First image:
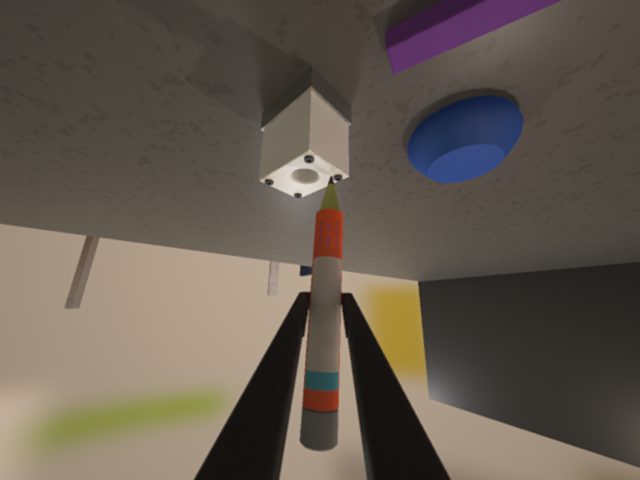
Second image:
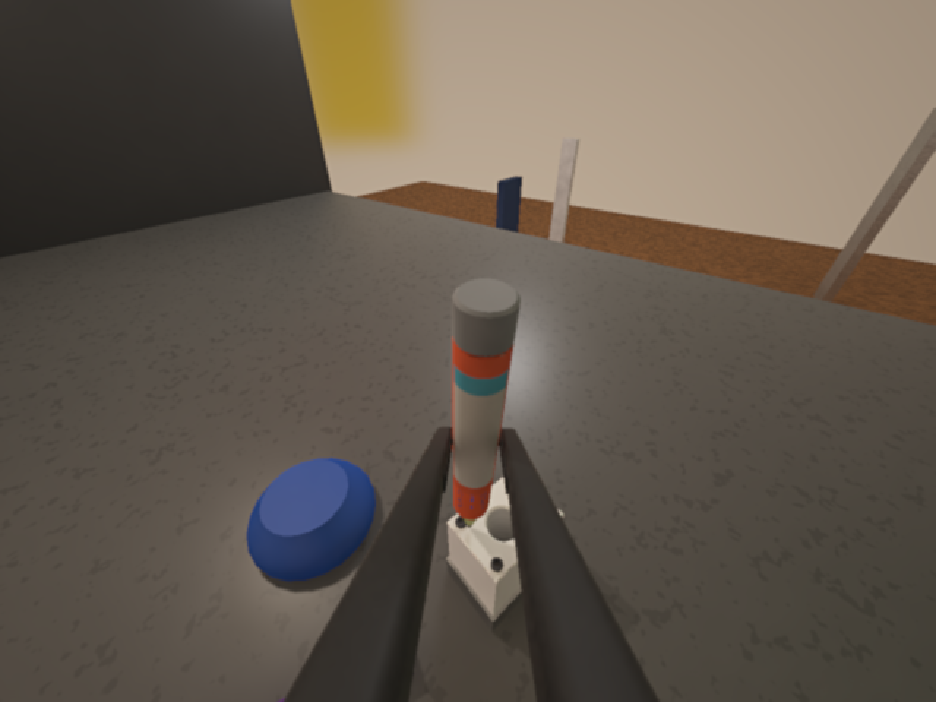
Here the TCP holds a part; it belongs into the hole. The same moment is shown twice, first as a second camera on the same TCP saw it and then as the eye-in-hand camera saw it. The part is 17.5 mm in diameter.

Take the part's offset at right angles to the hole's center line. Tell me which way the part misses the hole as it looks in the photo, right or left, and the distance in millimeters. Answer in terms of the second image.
Left, 18 millimeters
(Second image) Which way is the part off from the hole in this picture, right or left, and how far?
Left, 18 mm
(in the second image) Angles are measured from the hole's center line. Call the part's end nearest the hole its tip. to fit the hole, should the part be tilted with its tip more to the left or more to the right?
right
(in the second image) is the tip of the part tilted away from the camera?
yes
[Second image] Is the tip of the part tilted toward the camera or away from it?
away
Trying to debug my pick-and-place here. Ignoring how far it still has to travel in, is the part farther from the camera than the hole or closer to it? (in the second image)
Closer
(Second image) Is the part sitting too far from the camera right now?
No
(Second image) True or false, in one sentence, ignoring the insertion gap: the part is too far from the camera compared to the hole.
False, it is not too far from the camera.
